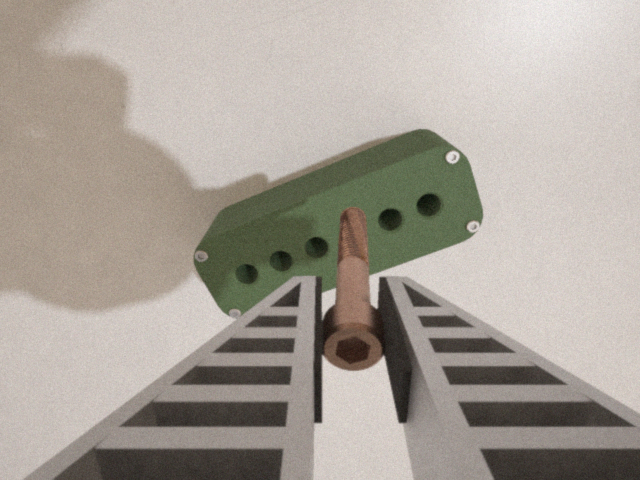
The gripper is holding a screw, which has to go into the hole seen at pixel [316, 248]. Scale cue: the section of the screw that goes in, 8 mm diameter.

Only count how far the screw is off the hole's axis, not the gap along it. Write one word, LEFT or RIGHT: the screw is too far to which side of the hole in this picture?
RIGHT
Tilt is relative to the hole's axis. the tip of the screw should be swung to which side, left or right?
left
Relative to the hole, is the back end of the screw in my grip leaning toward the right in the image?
No
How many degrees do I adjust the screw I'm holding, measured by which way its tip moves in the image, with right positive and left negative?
-4°
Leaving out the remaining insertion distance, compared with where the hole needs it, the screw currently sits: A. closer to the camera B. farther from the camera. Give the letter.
A
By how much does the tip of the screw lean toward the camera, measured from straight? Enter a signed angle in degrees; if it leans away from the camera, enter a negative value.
6°
